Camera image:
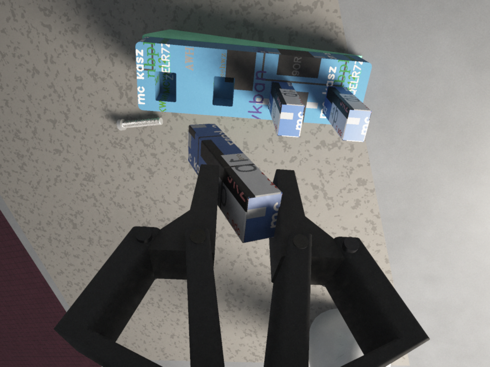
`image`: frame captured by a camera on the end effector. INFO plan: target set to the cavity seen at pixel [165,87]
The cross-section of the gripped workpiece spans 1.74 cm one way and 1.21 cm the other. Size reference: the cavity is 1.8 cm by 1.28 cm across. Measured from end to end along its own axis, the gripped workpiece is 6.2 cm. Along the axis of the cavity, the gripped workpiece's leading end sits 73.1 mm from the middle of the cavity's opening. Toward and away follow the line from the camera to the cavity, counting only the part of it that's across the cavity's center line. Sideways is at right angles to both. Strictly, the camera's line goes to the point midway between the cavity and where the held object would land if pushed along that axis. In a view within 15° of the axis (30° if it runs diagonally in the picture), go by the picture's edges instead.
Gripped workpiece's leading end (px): x=201, y=142
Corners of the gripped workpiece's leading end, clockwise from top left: x=188, y=124, x=215, y=123, x=213, y=158, x=187, y=161
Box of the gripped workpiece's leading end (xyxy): [187, 123, 215, 161]
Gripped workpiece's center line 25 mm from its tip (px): x=220, y=166
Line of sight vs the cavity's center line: 17.1°
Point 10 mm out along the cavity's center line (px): x=163, y=91
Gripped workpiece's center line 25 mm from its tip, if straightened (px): x=197, y=167
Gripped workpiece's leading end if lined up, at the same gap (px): x=141, y=130
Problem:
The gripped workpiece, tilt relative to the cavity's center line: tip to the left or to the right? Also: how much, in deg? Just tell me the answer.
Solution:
20.2° left
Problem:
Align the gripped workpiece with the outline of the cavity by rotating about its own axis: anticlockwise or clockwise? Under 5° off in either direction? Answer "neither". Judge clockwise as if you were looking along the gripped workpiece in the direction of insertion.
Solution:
neither
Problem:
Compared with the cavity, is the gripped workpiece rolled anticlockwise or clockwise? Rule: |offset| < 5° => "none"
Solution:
none
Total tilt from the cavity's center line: 21.3°
